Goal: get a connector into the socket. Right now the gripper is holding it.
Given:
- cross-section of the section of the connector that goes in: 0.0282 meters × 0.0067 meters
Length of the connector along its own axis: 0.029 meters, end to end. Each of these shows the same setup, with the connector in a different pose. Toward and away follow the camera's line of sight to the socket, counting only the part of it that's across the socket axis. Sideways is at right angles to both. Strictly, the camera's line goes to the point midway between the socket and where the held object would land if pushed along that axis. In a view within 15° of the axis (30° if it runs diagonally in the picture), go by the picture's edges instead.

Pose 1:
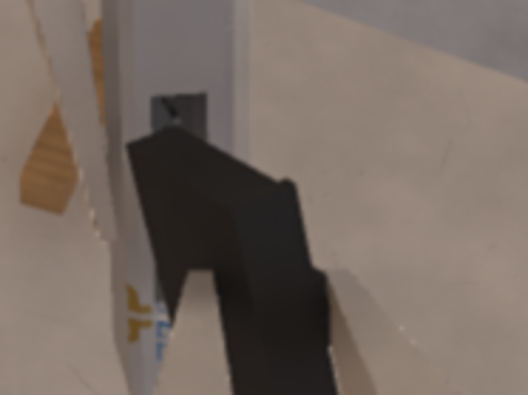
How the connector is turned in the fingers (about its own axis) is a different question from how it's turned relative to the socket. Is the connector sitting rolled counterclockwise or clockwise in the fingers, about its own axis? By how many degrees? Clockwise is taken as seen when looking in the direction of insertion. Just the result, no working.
13° counterclockwise
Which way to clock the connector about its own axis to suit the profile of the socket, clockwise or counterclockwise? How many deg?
12° clockwise
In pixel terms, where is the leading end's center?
(175, 241)
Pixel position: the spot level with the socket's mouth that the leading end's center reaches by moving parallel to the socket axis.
(153, 194)

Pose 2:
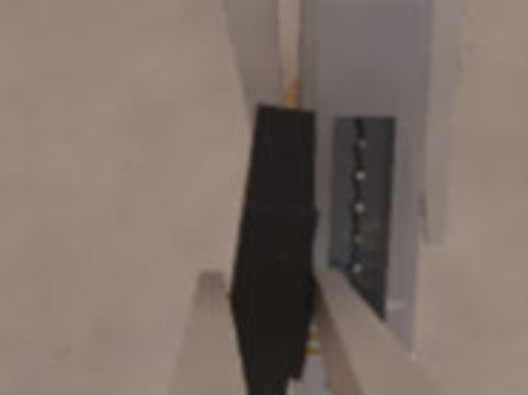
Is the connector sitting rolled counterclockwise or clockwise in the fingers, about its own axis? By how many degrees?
7° clockwise
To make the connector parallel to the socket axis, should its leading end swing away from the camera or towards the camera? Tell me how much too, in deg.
2° away
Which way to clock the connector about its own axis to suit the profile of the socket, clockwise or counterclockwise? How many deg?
7° counterclockwise
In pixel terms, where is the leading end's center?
(268, 214)
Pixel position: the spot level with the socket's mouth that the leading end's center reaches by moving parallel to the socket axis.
(268, 204)

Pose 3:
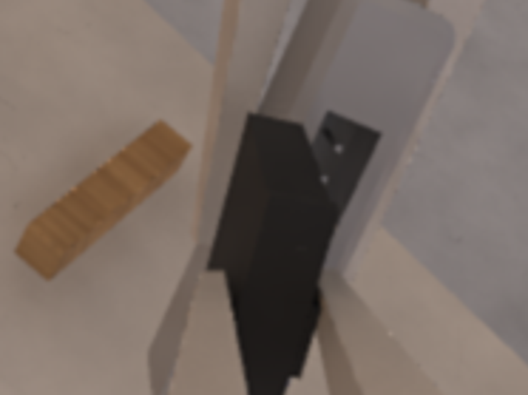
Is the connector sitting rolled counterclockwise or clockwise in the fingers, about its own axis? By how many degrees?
14° clockwise
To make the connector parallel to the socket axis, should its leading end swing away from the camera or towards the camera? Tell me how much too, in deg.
4° away
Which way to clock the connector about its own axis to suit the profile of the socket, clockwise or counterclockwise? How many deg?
11° clockwise
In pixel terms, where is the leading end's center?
(245, 225)
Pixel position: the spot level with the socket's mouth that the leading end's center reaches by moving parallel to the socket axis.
(243, 221)
